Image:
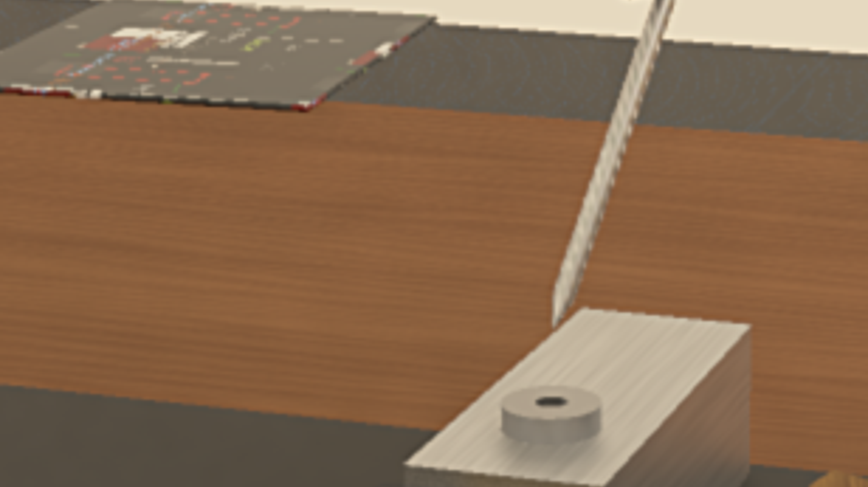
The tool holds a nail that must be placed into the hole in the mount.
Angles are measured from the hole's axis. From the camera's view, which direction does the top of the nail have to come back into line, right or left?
Left
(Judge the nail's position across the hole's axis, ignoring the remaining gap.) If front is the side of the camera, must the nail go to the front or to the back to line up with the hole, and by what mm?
To the front, 8 mm.
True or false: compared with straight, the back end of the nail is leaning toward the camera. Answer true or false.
false
